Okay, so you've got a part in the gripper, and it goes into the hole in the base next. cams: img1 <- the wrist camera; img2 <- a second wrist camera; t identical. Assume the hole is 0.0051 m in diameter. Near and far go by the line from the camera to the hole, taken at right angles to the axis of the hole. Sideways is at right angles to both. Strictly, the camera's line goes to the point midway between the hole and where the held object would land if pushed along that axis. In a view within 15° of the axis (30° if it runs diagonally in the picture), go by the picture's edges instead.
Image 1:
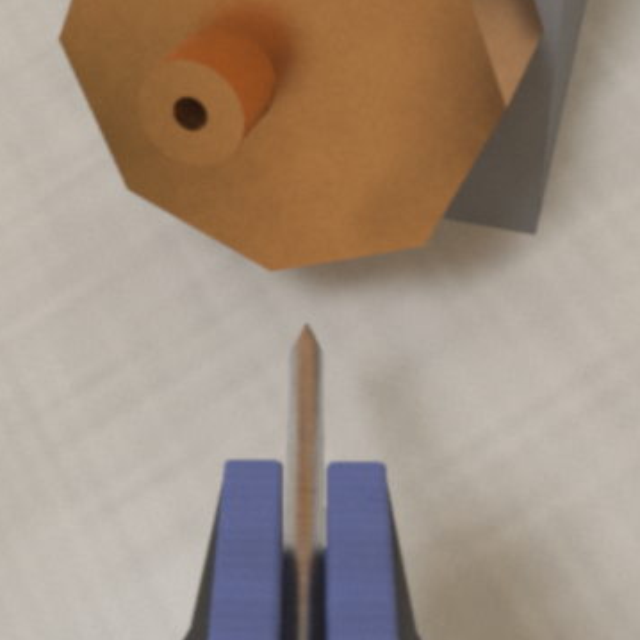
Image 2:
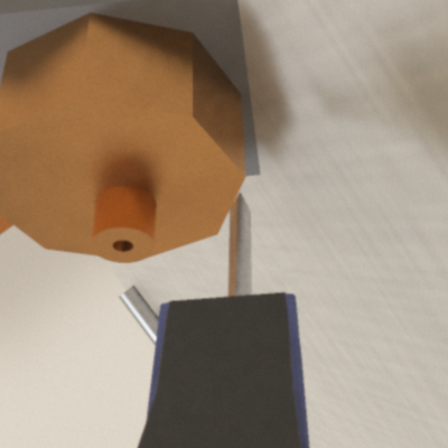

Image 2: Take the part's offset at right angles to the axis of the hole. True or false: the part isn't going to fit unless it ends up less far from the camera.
False
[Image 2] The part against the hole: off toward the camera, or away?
toward the camera
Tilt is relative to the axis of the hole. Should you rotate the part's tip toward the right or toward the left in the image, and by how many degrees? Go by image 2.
Toward the left, 3°
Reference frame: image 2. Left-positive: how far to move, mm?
27.0 mm
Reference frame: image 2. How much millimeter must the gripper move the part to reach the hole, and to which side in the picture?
27.0 mm to the left
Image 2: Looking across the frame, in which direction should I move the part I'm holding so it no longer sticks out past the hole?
To the left.
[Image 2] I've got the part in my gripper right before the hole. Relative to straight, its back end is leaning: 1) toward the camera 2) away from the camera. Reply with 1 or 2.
1
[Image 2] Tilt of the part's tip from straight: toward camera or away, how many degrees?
Away, 18°
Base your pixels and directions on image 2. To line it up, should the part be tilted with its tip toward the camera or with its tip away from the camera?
Tilt it 18° with its tip toward the camera.
